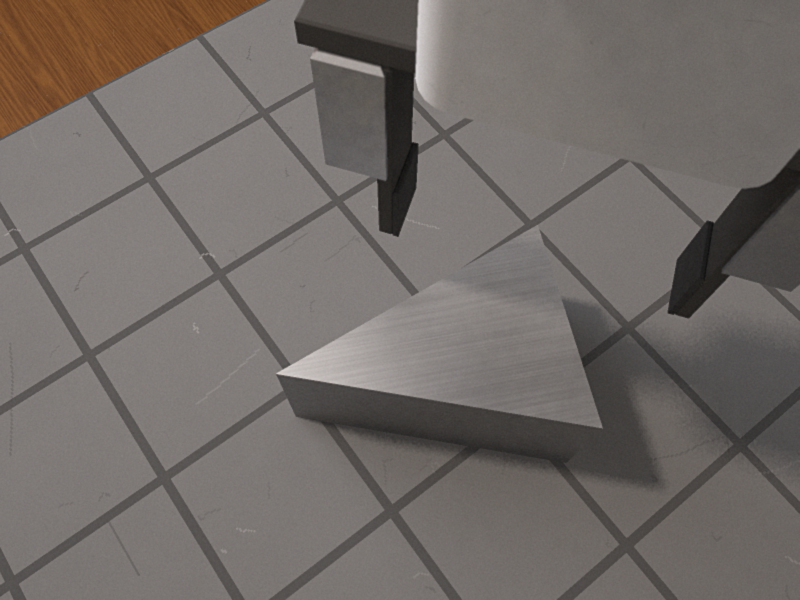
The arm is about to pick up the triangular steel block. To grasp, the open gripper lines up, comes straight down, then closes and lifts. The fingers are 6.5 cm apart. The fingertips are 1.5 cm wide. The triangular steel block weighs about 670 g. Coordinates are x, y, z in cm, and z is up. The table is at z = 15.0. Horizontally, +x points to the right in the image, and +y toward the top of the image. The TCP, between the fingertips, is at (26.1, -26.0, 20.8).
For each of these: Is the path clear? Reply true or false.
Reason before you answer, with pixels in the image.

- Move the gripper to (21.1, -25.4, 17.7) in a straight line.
Path of the gripper's tip: (536, 248) to (335, 280)
Height above the table: 5.8 cm to 2.7 cm
After 3.6 cm, a finger hits the triangular steel block at (539, 280).
Answer: false
